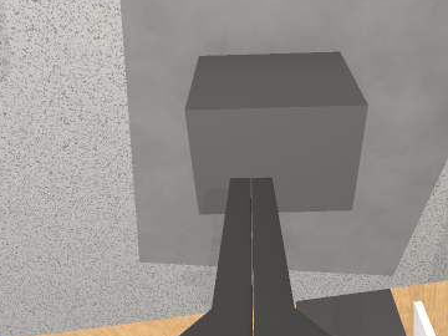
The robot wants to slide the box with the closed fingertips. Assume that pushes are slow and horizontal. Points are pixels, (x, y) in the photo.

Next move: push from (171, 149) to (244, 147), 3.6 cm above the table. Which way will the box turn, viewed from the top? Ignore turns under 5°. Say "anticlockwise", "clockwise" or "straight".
anticlockwise
